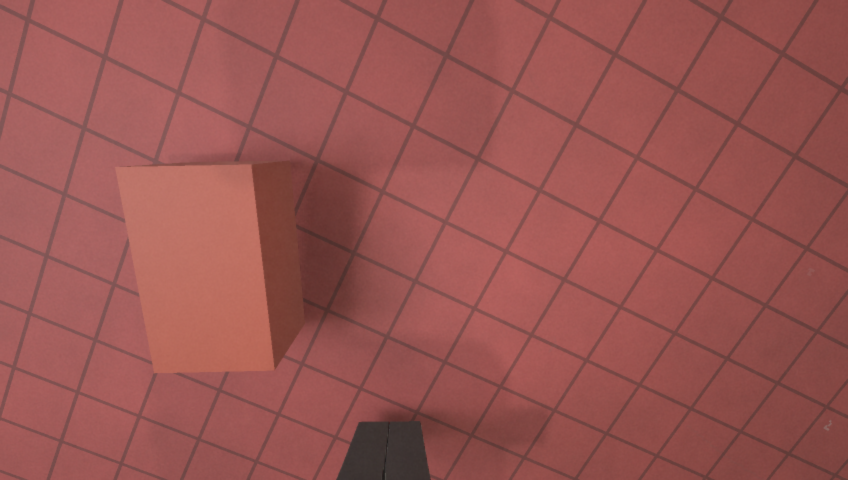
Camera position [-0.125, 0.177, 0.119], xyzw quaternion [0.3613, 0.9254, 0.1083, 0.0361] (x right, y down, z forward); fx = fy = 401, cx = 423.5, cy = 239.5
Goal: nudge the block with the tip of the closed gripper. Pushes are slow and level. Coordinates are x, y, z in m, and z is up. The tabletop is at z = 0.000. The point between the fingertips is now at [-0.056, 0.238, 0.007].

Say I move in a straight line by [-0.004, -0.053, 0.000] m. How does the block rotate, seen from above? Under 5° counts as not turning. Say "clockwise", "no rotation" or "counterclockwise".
no rotation

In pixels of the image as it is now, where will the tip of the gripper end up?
[278, 317]

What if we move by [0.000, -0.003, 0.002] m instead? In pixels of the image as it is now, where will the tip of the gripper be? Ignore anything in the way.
[383, 436]
